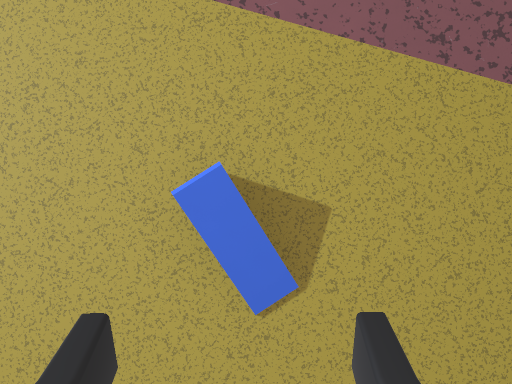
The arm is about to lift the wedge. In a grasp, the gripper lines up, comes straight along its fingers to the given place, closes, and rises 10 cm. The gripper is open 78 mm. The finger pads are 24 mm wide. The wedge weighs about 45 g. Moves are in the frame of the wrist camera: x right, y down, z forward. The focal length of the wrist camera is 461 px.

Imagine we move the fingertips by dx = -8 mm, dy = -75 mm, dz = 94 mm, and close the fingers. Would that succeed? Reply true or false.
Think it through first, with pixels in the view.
Open fingertips: (154, 142) and (301, 141)
Their height above the table: 35 mm
Way in: clear.
The fingers overlap it by 11 mm from their tips.
They meet a corner or a slope.
That's too steep for friction to hold.
Answer: false
